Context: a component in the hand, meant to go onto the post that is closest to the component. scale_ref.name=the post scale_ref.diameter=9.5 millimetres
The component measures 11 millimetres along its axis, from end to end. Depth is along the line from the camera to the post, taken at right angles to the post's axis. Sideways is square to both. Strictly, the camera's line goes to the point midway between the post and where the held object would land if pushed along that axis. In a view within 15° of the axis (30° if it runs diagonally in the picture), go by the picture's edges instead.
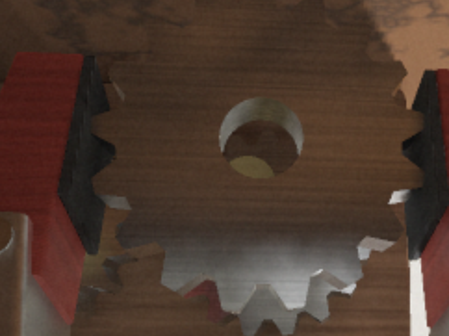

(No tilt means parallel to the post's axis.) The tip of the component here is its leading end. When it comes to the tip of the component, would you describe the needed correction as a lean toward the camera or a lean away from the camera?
Toward
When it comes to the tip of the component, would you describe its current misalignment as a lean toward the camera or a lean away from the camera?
Away
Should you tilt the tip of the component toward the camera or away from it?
toward
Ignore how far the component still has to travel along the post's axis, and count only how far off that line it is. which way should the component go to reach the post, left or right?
left
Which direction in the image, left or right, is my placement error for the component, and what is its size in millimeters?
Right, 3.7 mm
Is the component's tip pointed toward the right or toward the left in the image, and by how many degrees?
Toward the left, 5°
